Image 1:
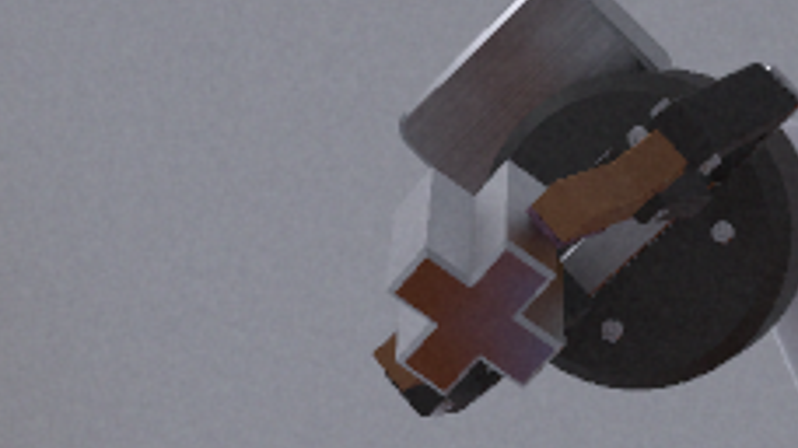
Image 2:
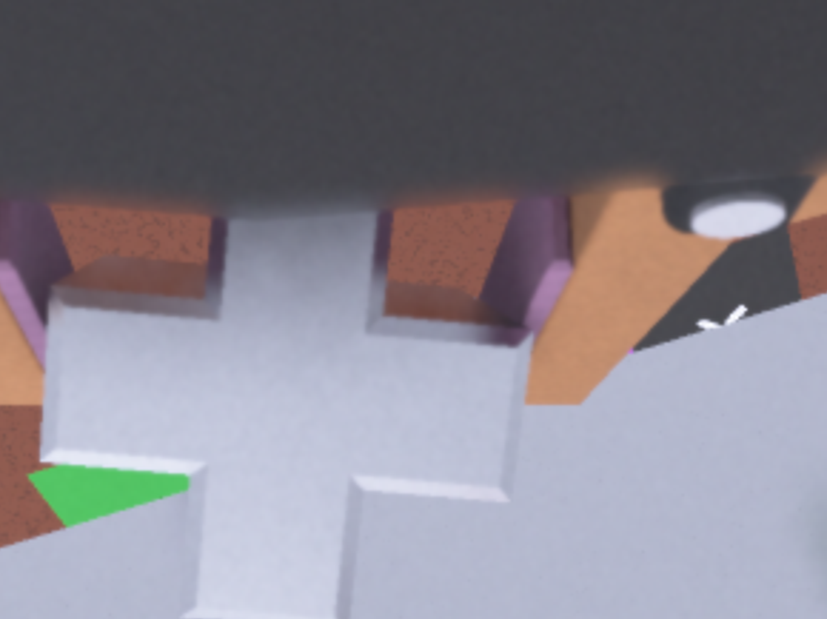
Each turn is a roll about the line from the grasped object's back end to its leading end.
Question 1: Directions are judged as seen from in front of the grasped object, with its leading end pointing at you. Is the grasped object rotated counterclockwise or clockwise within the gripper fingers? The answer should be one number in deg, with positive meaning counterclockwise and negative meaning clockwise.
5
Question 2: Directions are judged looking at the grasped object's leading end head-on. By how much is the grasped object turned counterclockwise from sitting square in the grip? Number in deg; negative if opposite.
5
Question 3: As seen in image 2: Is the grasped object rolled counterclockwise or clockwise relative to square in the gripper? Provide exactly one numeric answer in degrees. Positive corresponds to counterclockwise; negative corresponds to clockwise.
-5
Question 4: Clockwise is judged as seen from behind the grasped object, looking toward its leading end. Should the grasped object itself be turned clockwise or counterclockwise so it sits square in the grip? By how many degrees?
5 degrees counterclockwise
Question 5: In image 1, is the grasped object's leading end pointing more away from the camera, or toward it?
toward
